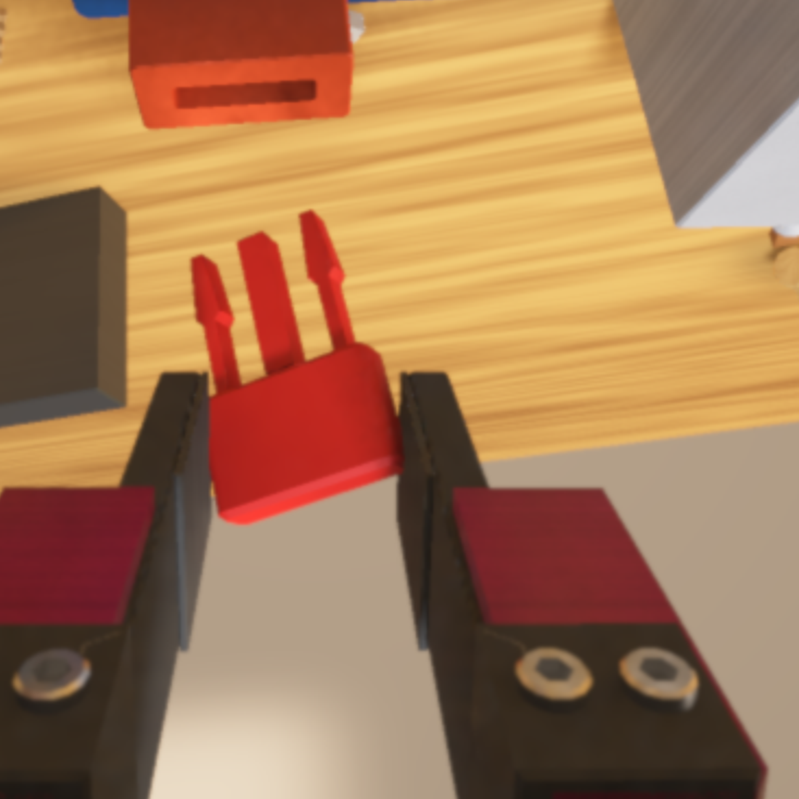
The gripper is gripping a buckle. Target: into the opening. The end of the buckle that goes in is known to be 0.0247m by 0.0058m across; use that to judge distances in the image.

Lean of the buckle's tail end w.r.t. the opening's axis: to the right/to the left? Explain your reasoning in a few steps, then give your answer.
Leading end at (256, 240)
30 mm back along its center line: (296, 414)
If it were straight, that would be at (268, 420)
The difference has a component of 28.8 px to the right
At about 6.72 px/mm, that's 28.8 / 6.72 = 4.3 mm
Its tail end leans asin(4.3 / 30) = 8° that way, so its leading end points to the left
Answer: right
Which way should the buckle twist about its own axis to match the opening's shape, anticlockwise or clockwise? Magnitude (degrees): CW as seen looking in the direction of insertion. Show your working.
Across its leading end, its midline runs from (197, 264) to (318, 215)
Matched to the opening, that would run from (189, 253) to (323, 227)
So it's rolled about 23° anticlockwise
Answer: 23° clockwise
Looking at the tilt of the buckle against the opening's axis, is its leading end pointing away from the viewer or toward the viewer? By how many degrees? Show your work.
If it were straight, the buckle would be seen about 64° from end-on
It's seen about 62° from end-on
Its tail end leans 64 - 62 = 2° toward the viewer, so its leading end points away from the viewer
Answer: 2° away
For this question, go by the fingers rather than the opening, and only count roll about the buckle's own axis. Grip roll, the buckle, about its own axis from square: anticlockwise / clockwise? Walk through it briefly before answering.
Across its leading end, its midline runs from (197, 264) to (318, 215)
Square in the fingers, that would run from (189, 253) to (323, 227)
So it's rolled about 23° anticlockwise
Answer: anticlockwise
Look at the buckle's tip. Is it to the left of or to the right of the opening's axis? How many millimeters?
0.5 mm right
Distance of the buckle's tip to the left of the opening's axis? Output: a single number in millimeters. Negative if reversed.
-0.5
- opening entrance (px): (244, 94)
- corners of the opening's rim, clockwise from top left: (170, 87), (316, 78), (316, 100), (174, 109)
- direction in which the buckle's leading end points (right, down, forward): [-0.23, -0.86, 0.45]
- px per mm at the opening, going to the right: 5.6
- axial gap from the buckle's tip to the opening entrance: 30.0 mm
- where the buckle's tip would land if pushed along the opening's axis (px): (247, 88)
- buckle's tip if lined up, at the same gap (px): (254, 245)
